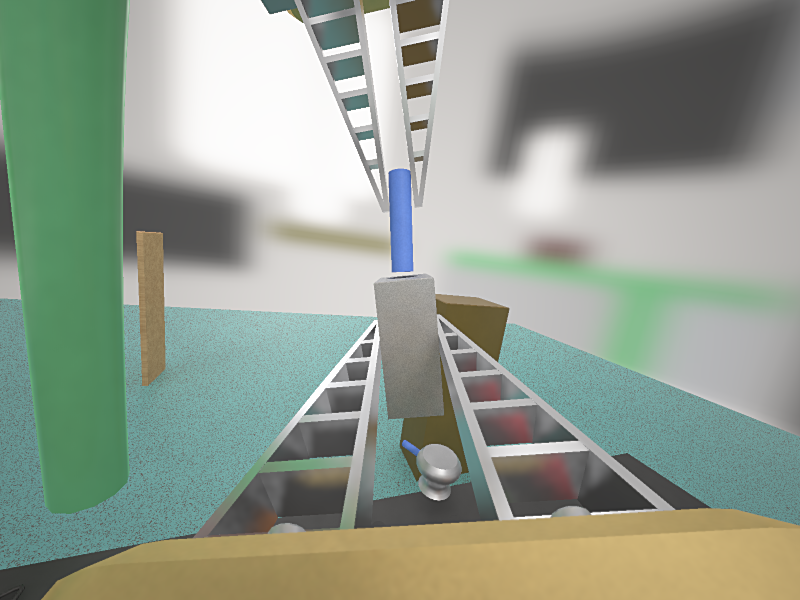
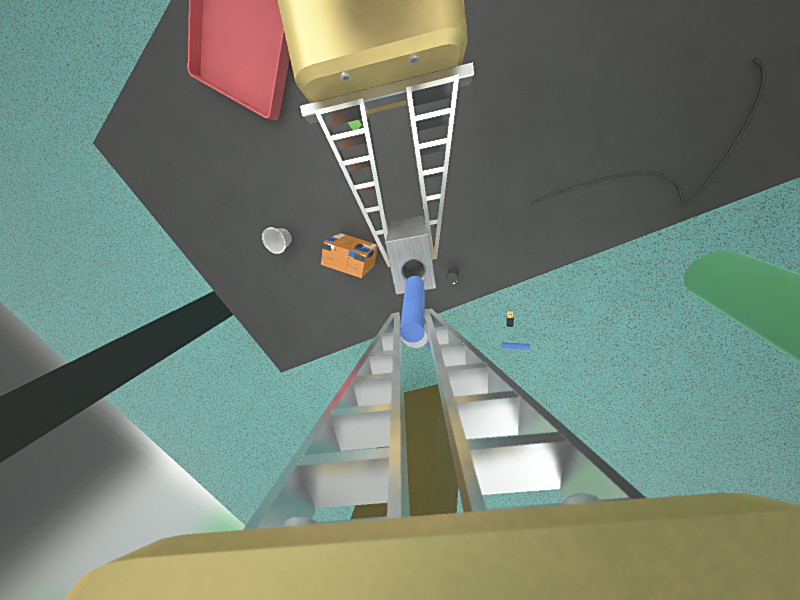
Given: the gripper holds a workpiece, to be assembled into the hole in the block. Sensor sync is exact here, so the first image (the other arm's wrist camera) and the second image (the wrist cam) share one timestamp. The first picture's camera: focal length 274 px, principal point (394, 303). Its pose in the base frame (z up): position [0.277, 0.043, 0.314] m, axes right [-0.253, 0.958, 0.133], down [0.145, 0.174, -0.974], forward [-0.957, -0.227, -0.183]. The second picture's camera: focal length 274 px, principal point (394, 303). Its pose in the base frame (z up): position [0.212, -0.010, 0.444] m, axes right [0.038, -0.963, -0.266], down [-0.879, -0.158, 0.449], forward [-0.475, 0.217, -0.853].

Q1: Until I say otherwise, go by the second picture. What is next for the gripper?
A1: Swing the workpiece's rear end 3.1° right and 3.3° toward the camera, pivoting on its tip. Shift the workpiece 7 mm toward the camera. Then slide it straight in.
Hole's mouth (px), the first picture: (401, 277)
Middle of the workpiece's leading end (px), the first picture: (402, 271)
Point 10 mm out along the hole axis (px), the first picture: (399, 254)
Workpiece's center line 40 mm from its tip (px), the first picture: (399, 185)
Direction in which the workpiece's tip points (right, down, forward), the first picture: [0.03, 0.99, 0.10]
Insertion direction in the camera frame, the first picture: [0.10, 0.98, 0.15]
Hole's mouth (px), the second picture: (413, 271)
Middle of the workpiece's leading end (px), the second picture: (414, 284)
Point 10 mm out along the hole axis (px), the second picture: (414, 278)
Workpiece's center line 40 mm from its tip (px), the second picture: (412, 325)
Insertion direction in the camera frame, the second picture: [0.04, -0.45, 0.89]
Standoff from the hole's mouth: 2 mm
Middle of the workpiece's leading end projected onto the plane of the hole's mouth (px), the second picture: (414, 283)
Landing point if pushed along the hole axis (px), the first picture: (402, 276)
